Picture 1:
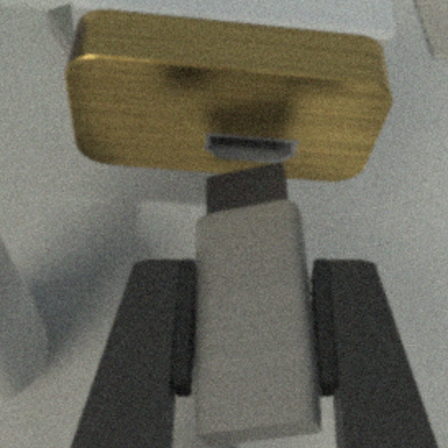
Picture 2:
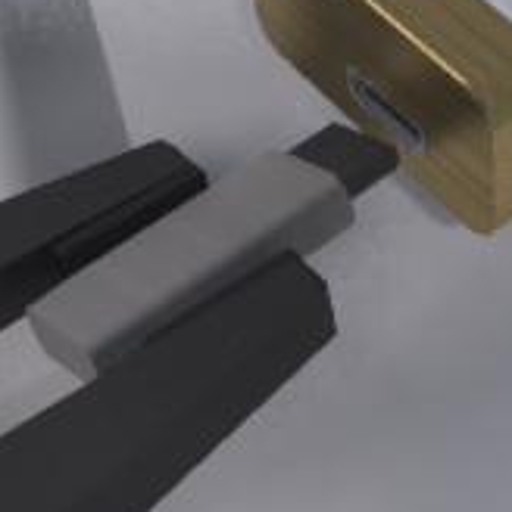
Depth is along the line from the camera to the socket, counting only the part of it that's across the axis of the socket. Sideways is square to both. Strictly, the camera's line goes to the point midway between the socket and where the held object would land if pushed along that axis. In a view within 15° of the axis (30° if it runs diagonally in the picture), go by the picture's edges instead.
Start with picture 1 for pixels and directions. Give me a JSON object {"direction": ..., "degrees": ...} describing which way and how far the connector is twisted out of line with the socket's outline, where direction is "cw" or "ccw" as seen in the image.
{"direction": "ccw", "degrees": 23.1}
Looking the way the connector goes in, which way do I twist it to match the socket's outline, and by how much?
Clockwise, 23.1°
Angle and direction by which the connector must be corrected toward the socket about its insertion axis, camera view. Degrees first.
23.1° clockwise
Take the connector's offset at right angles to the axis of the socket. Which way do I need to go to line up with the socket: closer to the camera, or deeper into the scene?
Closer to the camera.
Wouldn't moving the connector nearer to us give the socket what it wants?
Yes
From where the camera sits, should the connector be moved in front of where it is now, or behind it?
in front
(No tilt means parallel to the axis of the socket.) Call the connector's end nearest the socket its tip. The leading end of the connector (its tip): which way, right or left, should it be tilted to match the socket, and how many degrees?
Right, 2.6°
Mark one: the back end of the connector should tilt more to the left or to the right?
left
